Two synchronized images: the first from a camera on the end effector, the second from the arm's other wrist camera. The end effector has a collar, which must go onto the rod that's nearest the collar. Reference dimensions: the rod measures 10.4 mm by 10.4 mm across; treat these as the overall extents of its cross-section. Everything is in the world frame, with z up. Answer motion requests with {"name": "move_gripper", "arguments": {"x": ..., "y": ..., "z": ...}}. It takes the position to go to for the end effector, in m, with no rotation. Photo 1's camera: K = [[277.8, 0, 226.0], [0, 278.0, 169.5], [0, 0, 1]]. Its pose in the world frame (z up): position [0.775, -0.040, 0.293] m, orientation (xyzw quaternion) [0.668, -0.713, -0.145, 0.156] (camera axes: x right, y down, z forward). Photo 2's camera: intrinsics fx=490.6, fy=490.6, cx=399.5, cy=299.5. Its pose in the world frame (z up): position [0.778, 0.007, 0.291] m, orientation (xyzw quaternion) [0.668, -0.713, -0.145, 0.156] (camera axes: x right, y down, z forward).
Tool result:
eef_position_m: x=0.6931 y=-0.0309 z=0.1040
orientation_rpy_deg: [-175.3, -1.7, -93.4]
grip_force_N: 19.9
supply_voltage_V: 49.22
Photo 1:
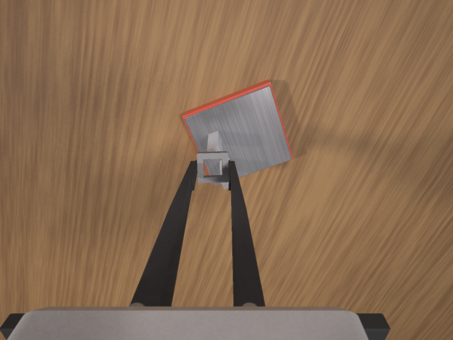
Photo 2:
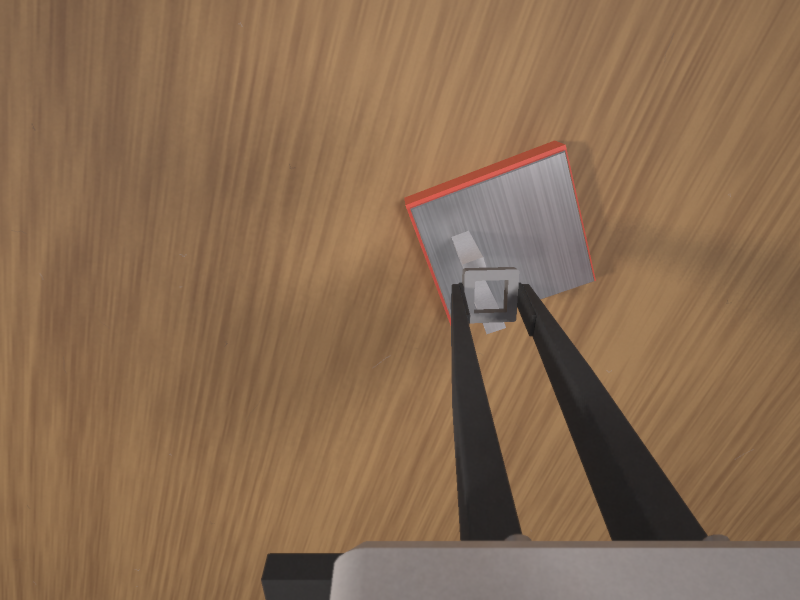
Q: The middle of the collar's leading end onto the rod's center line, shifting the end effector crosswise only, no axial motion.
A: {"name": "move_gripper", "arguments": {"x": 0.6900, "y": -0.0319, "z": 0.1040}}
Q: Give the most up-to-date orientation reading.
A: [-175.3, -1.7, -93.4]
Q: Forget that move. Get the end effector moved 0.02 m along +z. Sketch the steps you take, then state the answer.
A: Now at x=0.6931 y=-0.0309 z=0.1040
Move by x=0.0000 y=0.0000 z=0.0200
x: 0.6931 + 0.0000 = 0.6931
y: -0.0309 + 0.0000 = -0.0309
z: 0.1040 + 0.0200 = 0.1240
So: {"name": "move_gripper", "arguments": {"x": 0.6931, "y": -0.0309, "z": 0.1240}}
